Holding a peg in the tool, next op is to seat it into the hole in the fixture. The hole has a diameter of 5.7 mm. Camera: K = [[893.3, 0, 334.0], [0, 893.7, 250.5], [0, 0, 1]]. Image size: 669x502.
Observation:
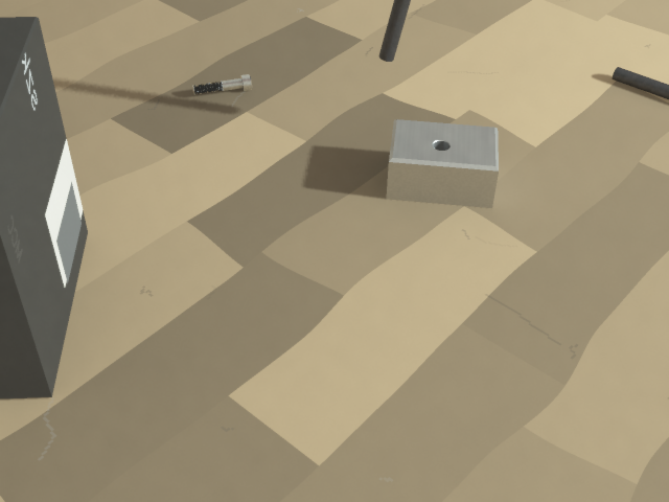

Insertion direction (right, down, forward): [-0.01, 0.74, 0.68]
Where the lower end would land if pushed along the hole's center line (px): (384, 93)
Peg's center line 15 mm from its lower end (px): (397, 19)
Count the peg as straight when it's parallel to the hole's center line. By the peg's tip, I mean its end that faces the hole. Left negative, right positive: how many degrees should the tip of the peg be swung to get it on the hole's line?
11°
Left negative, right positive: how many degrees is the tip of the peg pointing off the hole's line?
-11°
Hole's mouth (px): (441, 145)
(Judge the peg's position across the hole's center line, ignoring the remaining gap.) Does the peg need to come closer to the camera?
Yes.
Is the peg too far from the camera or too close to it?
Too far from the camera, by 29 mm.
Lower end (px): (386, 57)
